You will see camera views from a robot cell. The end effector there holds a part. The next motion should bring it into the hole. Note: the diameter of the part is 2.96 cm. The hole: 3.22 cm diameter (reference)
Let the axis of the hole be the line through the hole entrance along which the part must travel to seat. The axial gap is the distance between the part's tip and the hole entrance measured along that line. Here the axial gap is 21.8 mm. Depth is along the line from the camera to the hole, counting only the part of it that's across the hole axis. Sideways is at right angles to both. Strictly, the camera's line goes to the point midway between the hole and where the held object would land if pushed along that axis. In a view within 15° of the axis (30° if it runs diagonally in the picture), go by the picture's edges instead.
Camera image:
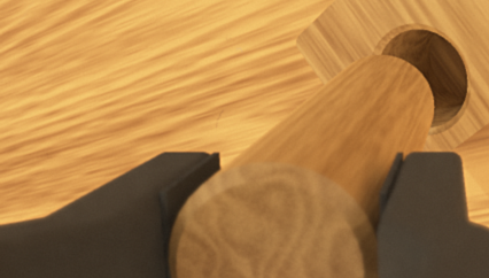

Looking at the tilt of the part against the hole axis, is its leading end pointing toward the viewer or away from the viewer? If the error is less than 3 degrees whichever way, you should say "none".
away
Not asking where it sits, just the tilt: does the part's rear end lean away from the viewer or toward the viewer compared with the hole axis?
toward
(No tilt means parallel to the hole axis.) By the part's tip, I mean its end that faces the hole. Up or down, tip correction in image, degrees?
Down 8.1°
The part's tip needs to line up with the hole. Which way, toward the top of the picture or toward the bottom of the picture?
up
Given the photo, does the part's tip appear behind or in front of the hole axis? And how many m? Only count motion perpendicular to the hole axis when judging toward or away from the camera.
0.0012 m behind
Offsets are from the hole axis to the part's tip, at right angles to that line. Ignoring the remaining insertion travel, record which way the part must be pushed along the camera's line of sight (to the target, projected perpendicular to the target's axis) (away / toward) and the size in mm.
Toward, 1.2 mm
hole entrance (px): (418, 80)
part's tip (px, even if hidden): (382, 104)
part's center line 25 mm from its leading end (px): (366, 129)
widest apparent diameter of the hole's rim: 101 px
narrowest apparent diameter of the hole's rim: 88 px
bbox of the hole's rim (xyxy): [374, 29, 465, 129]
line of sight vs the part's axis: 16.5 degrees
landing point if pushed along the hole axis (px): (418, 87)
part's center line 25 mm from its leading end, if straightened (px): (331, 129)
